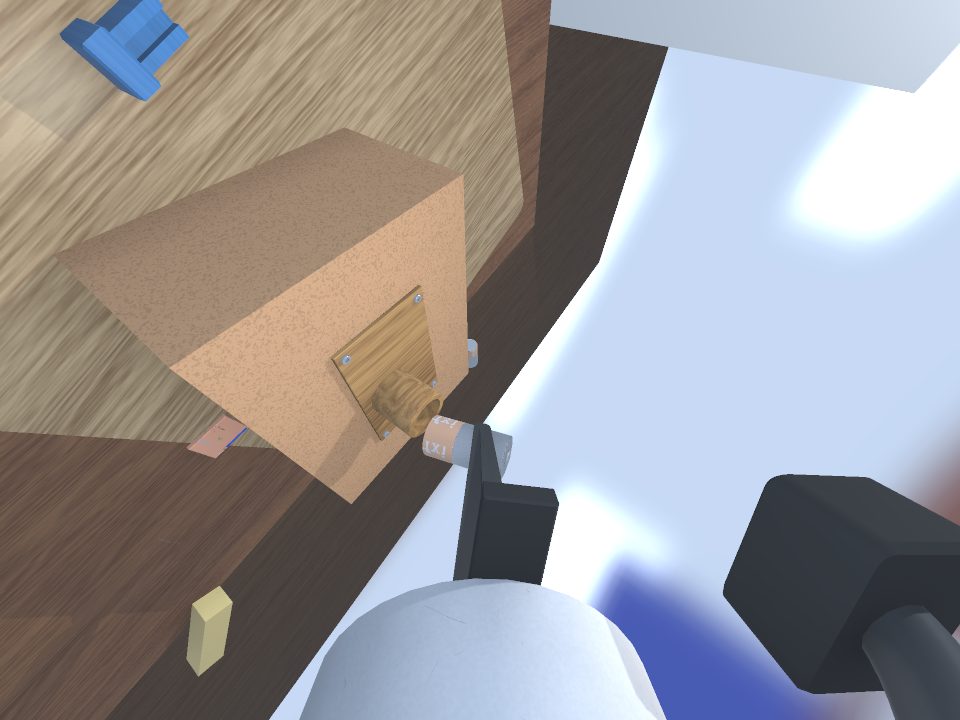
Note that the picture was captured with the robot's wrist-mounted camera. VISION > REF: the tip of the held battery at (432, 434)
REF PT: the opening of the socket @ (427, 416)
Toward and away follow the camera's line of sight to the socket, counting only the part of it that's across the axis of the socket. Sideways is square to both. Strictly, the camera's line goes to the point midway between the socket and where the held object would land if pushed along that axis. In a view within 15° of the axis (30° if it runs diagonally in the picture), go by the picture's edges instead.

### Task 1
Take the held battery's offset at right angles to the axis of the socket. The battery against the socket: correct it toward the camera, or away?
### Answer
away
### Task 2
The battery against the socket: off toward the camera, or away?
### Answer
toward the camera
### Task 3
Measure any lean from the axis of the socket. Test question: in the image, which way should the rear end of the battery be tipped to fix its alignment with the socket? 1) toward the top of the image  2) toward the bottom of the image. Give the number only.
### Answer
2
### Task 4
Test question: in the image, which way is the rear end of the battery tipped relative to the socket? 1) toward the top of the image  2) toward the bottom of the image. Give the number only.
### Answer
1
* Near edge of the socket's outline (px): (421, 411)
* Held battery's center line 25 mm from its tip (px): (468, 445)
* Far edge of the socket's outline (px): (432, 420)
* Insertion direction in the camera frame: [-0.81, -0.49, 0.33]
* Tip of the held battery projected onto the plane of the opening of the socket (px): (417, 423)
